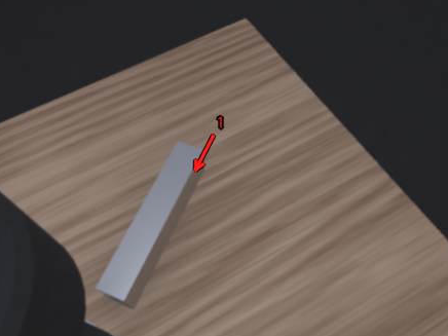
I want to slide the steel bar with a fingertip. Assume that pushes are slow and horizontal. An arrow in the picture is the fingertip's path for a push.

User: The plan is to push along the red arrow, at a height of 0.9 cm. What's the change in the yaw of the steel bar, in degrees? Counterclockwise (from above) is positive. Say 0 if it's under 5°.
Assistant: 0
